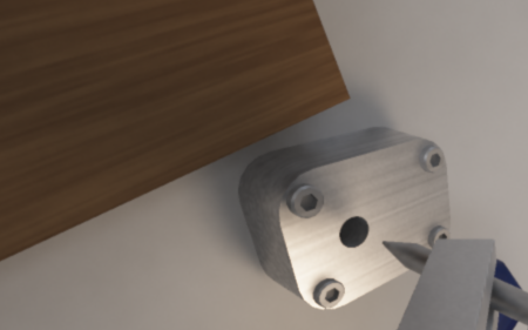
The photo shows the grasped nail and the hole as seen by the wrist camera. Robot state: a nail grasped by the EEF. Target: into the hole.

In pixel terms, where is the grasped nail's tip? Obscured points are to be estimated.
(383, 242)
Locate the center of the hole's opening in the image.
(354, 232)
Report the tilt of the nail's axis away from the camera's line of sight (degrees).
47.8°
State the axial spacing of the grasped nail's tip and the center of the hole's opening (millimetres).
8 mm
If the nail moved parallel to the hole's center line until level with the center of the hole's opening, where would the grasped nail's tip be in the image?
(361, 232)
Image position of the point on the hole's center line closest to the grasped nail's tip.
(376, 242)
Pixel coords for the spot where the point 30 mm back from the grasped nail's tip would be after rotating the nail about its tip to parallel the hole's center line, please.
(485, 292)
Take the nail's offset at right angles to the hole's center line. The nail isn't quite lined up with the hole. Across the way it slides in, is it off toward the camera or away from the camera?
away
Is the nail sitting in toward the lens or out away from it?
out
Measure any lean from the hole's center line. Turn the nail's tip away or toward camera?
away
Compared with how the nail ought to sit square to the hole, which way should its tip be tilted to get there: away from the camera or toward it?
Away from the camera
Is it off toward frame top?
Yes
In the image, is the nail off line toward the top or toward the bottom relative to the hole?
Toward the top
